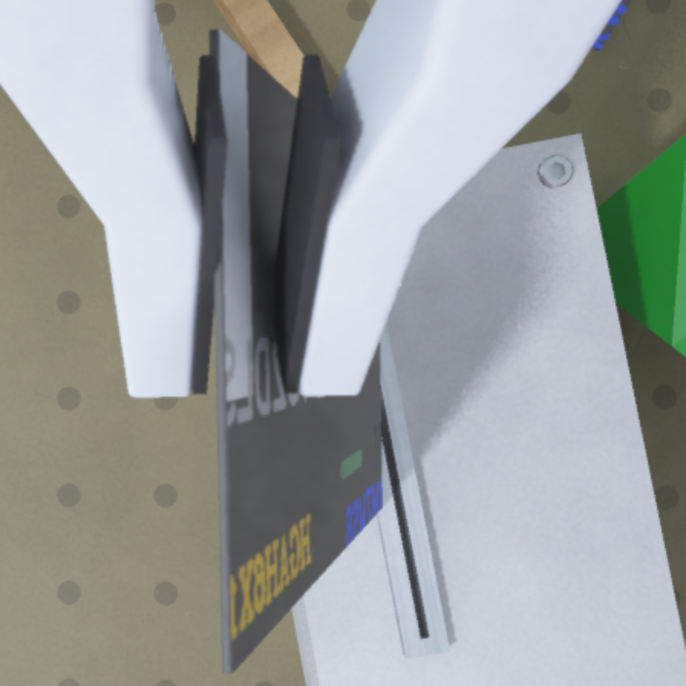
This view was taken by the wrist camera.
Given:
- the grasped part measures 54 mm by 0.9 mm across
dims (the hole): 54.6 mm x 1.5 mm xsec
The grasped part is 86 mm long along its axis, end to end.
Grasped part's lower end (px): x=377, y=340
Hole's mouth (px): x=392, y=470
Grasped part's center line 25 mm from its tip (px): x=349, y=342
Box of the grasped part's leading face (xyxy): [372, 179, 382, 499]
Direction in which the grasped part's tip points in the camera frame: [0.37, -0.04, 0.93]
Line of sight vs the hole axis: 11°
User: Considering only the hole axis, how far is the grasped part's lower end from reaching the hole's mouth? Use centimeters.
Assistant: Hard to tell when looking along the axis: about 0.00 to 1.30 cm. A side view would help.
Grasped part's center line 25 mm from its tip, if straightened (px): x=409, y=330
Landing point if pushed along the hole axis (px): x=375, y=340
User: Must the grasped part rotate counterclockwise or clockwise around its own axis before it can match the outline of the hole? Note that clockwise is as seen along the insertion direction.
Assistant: Counterclockwise
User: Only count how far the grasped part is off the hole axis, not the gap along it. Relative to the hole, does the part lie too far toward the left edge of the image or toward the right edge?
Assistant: It lies too far toward the left edge.
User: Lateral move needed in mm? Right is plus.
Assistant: 2.6 mm
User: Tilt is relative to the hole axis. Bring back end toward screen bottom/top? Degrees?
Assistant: Toward screen top, 4°
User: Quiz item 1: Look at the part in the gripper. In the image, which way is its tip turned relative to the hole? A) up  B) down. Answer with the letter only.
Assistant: A
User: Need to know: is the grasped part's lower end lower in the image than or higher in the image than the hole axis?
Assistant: Higher
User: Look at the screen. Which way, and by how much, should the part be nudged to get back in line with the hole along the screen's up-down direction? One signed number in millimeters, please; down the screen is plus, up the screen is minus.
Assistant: +21.0 mm
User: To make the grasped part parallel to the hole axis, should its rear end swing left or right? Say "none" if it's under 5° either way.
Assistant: Right
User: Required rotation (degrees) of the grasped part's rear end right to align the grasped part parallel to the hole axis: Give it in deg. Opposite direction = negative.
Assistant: 18
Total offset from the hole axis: 2.12 cm
